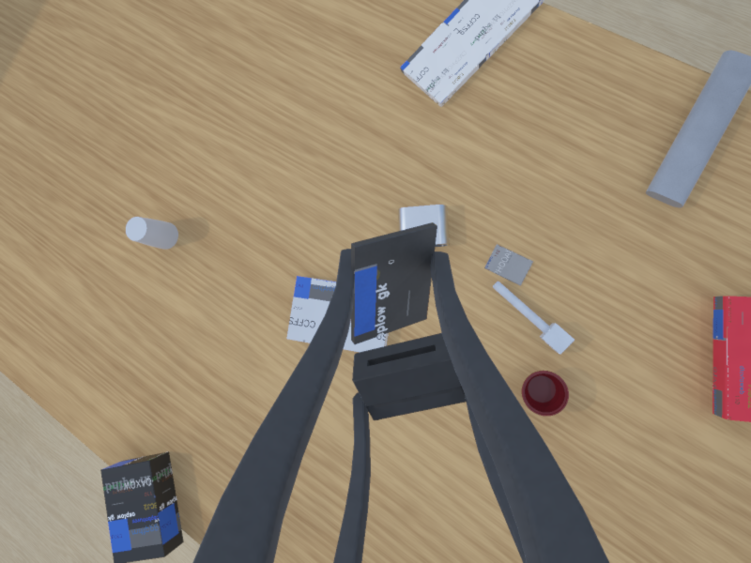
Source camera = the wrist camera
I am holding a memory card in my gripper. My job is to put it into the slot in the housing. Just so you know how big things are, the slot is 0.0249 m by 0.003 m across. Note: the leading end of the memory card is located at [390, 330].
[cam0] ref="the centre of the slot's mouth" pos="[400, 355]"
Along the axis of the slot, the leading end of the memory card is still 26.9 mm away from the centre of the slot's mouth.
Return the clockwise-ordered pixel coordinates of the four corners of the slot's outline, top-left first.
[367, 360], [435, 344], [435, 350], [367, 366]
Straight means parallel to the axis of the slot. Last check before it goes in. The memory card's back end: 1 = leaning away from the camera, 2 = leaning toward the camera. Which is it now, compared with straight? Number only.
2
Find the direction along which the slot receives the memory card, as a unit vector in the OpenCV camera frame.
[0.33, 0.78, 0.53]
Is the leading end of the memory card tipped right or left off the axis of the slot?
Left
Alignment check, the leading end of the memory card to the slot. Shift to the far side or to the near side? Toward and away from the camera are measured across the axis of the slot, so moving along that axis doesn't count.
Far side
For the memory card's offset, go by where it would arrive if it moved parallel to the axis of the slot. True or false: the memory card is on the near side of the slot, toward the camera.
True
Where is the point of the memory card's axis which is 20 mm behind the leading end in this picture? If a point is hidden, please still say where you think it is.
[393, 273]
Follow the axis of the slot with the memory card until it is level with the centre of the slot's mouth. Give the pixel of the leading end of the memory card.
[416, 390]
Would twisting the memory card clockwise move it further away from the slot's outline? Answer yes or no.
No
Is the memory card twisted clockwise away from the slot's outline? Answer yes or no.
No
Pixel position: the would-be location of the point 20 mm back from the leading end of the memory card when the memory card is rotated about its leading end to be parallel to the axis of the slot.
[367, 276]
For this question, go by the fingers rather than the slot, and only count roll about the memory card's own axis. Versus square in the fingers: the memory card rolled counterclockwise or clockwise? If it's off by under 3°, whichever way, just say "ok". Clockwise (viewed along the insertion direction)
Counterclockwise
